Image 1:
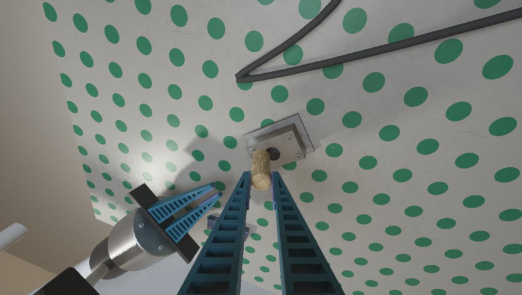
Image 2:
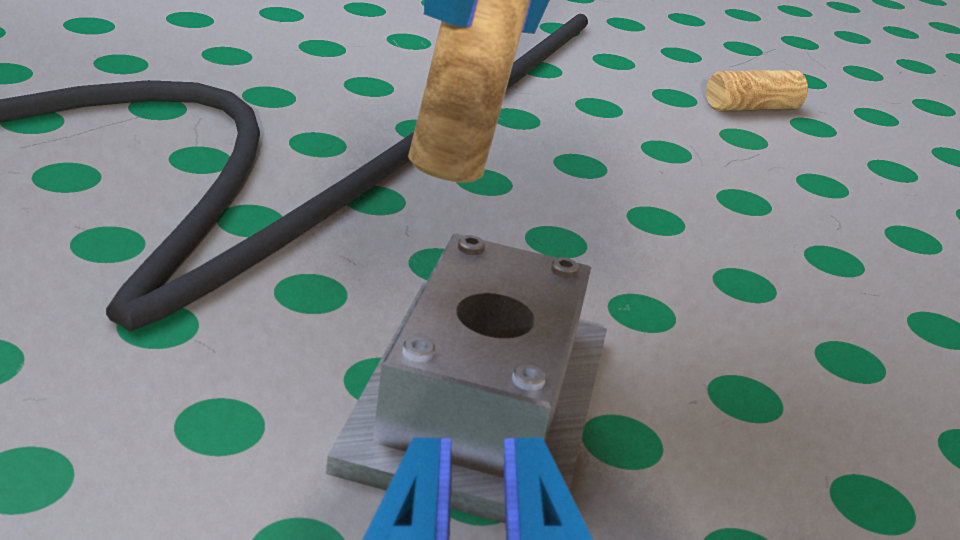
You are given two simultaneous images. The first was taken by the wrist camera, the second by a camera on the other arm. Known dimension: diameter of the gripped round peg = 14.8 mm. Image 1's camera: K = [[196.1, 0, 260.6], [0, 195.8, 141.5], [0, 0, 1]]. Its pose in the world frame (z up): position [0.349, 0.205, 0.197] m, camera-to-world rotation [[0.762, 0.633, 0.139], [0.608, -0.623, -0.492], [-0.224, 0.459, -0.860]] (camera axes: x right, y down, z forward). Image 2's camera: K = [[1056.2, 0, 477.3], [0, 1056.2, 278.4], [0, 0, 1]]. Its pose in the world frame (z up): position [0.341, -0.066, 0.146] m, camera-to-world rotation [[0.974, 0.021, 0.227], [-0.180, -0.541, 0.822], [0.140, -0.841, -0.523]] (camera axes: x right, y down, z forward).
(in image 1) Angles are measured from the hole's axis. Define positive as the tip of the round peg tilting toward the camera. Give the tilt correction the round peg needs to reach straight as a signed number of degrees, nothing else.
6.0
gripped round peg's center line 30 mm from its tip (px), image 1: [261, 176]
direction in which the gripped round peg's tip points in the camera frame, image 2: [-0.25, 0.91, 0.33]
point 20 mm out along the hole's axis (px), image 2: [511, 230]
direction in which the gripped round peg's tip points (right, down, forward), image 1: [0.00, -0.44, 0.90]
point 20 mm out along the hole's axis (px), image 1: [268, 165]
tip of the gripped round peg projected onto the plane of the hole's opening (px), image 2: [427, 293]
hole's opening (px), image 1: [272, 154]
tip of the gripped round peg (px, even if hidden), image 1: [261, 156]
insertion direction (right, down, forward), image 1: [0.22, -0.46, 0.86]

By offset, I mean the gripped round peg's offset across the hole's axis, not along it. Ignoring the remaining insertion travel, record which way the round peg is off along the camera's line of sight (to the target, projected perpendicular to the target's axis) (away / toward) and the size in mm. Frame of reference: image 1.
Toward, 11.8 mm

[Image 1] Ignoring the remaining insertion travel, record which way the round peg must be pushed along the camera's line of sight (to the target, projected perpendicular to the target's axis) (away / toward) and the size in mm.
Away, 11.8 mm
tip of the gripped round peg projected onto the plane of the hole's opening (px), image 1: [267, 141]
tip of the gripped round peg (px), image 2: [444, 171]
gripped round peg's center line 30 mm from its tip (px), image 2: [484, 16]
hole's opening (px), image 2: [495, 315]
